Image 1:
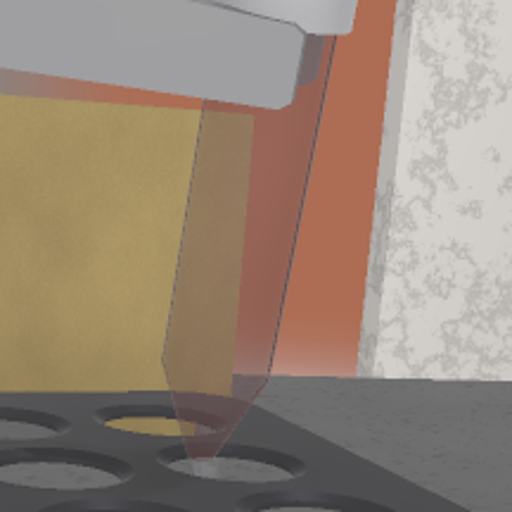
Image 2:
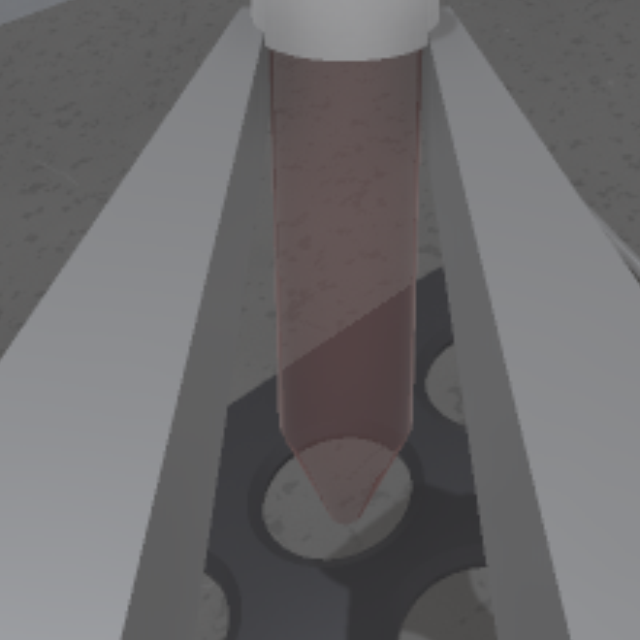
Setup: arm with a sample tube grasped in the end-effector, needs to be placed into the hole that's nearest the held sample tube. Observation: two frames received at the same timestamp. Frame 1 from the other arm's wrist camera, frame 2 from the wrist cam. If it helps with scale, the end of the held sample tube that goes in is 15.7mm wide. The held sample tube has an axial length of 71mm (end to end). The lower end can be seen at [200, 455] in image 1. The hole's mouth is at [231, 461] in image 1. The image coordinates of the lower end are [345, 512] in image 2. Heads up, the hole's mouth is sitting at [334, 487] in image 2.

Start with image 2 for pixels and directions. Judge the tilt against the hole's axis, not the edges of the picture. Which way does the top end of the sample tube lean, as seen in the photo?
Right

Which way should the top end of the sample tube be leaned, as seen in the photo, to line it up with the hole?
Left

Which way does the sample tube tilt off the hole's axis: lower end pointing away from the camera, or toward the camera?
Toward

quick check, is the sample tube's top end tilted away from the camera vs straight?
yes

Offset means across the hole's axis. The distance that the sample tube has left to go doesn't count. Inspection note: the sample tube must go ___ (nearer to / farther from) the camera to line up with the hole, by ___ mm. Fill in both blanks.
Farther from, 4.7 mm

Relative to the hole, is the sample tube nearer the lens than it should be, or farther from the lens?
Nearer
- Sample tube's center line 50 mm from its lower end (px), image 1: [260, 116]
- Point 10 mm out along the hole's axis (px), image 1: [236, 394]
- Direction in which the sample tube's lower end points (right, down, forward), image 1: [-0.16, 0.88, 0.44]
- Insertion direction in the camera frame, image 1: [-0.08, 0.96, 0.25]
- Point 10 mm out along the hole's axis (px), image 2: [319, 431]
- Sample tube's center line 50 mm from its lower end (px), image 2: [345, 139]
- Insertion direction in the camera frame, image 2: [0.18, 0.87, 0.46]
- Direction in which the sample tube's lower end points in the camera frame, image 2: [0.00, 0.93, 0.36]
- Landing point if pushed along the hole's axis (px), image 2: [346, 515]
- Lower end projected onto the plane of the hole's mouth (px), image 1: [199, 459]

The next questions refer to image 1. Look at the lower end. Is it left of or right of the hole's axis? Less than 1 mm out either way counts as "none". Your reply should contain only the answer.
Left

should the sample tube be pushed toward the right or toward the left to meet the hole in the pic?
toward the right
